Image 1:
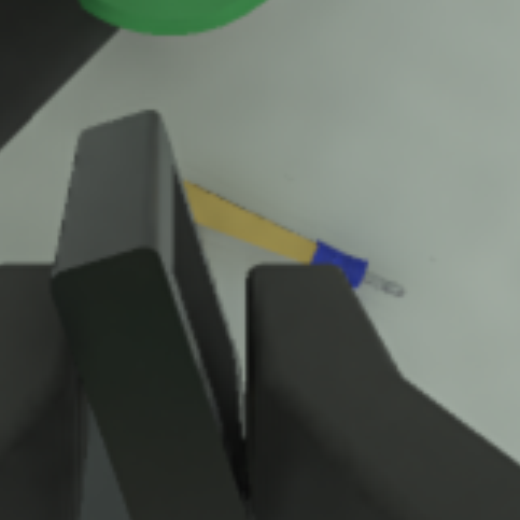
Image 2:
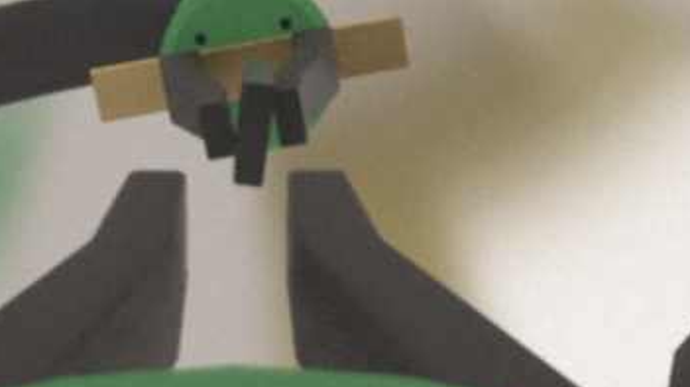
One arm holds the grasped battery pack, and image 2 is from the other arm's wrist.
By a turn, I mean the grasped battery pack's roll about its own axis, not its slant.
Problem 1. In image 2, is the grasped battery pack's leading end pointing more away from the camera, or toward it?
toward

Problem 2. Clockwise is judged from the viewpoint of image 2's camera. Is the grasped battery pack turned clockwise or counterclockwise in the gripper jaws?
clockwise
